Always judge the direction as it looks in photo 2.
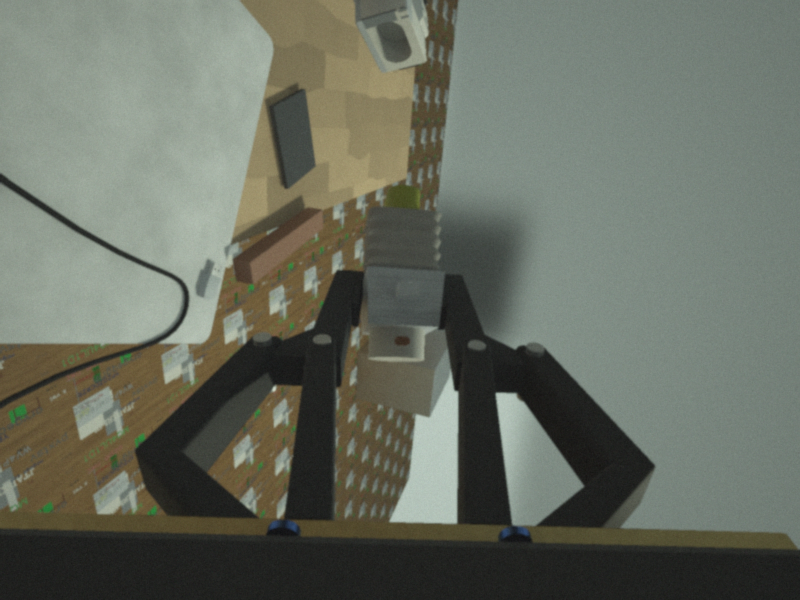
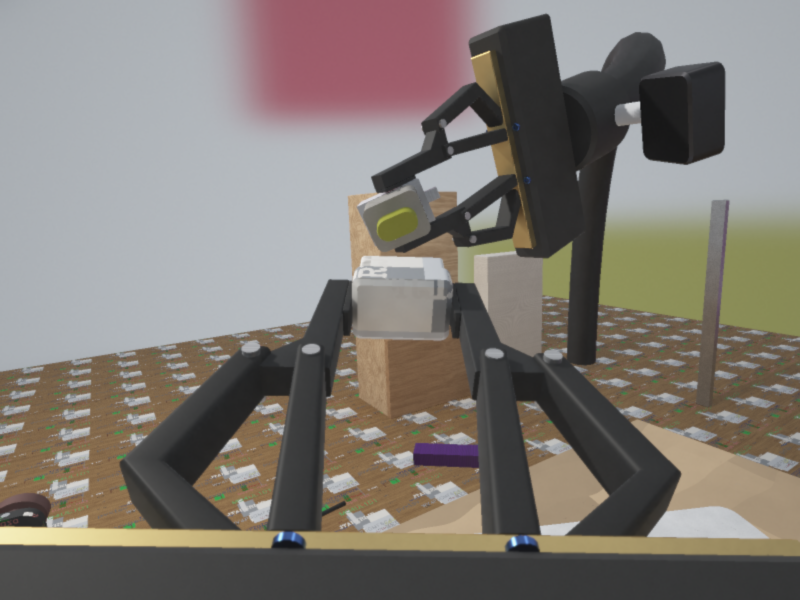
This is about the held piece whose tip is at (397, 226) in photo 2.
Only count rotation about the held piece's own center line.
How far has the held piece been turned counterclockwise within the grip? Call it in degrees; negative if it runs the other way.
+6
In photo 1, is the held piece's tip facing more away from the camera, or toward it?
Away
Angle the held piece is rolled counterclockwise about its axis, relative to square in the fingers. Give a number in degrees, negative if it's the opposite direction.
+6
